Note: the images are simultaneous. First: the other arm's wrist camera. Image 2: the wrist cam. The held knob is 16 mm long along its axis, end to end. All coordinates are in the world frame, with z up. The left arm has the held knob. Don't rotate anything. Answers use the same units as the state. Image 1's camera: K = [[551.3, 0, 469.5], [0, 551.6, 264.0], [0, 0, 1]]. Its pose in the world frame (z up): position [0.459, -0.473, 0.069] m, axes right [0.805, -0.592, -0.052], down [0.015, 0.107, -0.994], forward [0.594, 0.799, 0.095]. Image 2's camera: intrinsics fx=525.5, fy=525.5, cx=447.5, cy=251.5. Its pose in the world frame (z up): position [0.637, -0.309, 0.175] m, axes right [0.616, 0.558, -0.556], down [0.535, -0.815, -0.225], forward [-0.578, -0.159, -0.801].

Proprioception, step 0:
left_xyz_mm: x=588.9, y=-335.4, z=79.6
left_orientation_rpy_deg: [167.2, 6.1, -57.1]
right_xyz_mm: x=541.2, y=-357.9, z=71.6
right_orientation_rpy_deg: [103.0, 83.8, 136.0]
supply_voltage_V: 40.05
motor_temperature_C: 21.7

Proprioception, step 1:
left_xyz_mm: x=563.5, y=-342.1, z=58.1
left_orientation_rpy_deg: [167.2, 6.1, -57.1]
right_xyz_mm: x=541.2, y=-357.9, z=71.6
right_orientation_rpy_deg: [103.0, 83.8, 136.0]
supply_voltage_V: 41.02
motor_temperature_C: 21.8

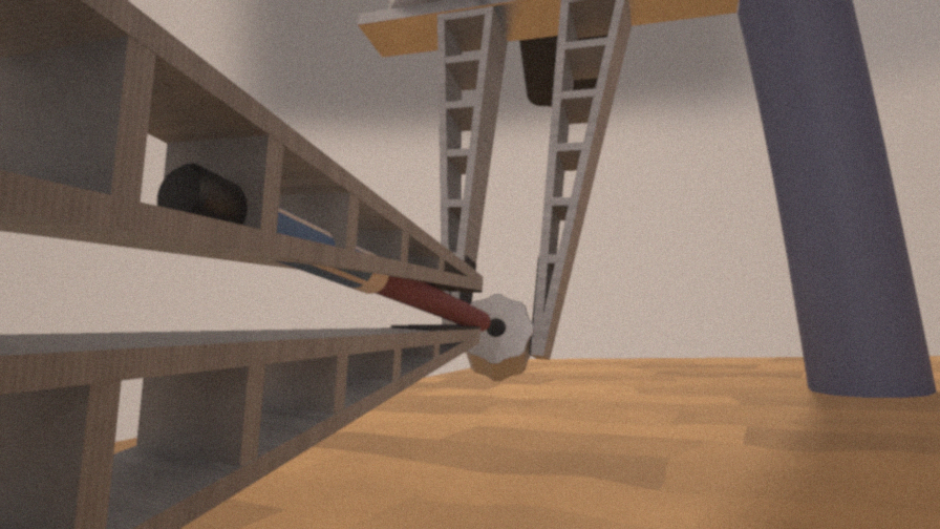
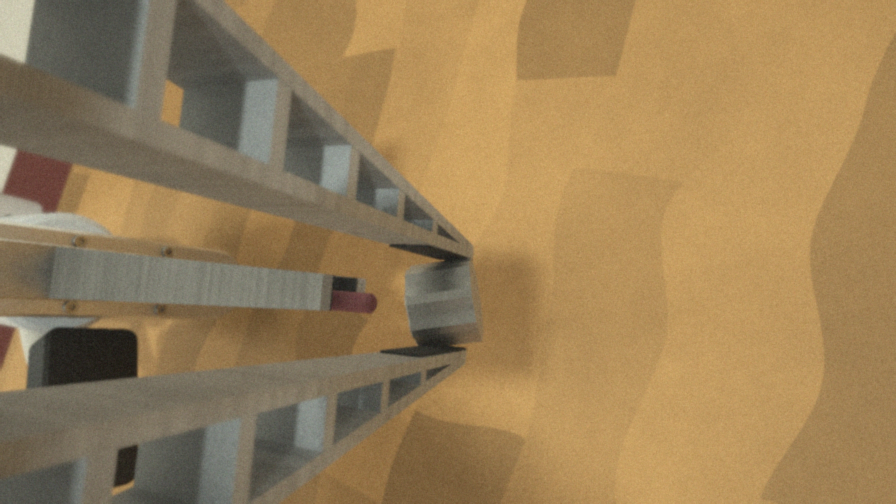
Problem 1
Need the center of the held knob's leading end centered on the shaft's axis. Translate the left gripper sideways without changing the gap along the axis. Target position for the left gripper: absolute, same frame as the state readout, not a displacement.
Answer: x=563.5, y=-342.1, z=58.0

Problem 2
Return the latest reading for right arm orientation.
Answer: [103.0, 83.8, 136.0]
